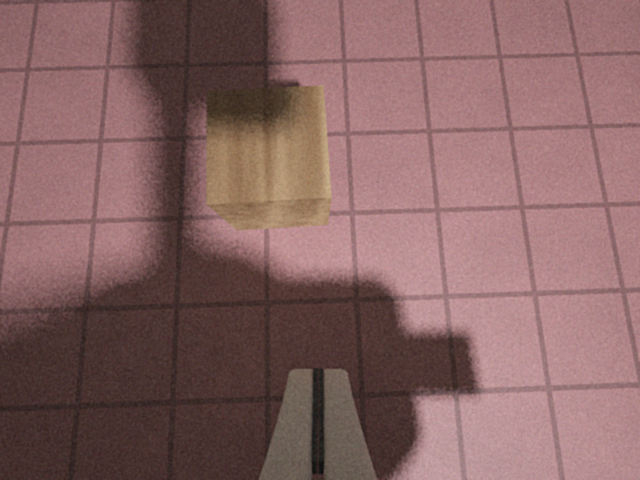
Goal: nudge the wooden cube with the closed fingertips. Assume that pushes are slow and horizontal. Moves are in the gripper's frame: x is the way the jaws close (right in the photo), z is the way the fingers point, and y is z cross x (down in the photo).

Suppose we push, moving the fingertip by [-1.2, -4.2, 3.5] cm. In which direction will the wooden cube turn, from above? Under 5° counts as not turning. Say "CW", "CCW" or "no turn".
no turn

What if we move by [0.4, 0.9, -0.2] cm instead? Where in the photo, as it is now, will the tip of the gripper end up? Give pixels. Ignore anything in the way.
[333, 399]

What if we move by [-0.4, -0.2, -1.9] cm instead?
[298, 439]
